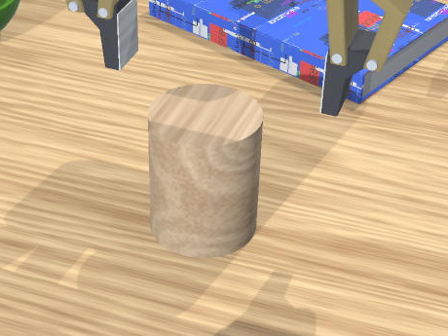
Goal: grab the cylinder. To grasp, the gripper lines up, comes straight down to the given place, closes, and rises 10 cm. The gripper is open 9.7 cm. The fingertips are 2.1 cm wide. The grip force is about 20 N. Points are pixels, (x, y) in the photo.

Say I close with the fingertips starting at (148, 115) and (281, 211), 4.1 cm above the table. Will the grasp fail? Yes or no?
No
